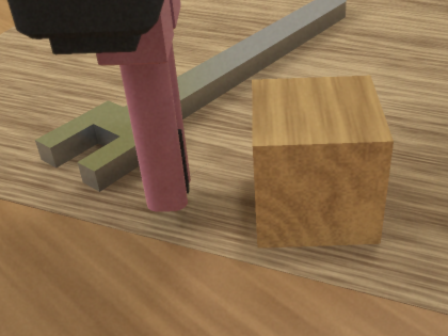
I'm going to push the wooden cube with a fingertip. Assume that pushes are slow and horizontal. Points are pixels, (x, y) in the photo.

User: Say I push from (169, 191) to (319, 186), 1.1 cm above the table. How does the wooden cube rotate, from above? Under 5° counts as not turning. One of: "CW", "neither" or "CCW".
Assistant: neither
